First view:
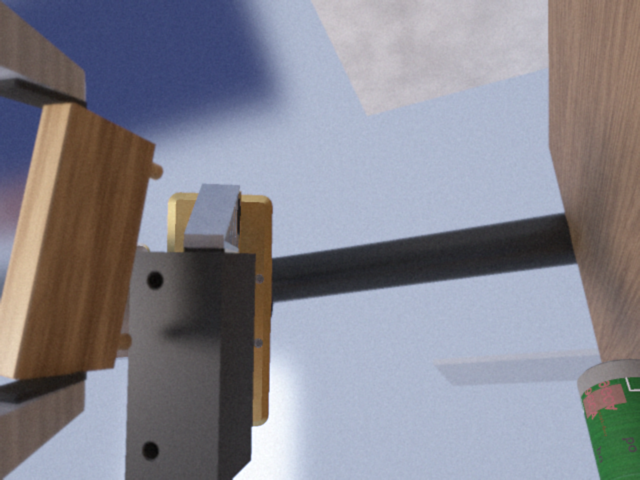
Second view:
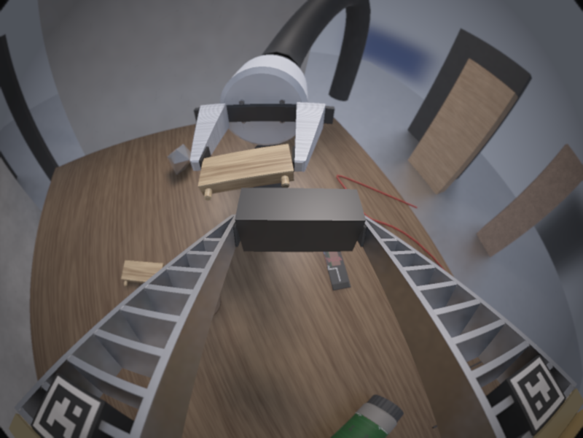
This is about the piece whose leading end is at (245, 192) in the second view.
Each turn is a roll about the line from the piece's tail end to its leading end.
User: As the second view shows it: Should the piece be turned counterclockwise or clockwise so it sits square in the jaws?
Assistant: clockwise
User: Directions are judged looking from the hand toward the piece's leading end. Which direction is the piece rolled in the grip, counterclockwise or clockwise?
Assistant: clockwise
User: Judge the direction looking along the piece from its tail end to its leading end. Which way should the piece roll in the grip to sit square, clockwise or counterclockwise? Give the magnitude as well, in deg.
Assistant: 5° counterclockwise
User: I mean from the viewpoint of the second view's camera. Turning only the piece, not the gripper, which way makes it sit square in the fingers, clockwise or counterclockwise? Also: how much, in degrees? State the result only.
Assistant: 5° clockwise
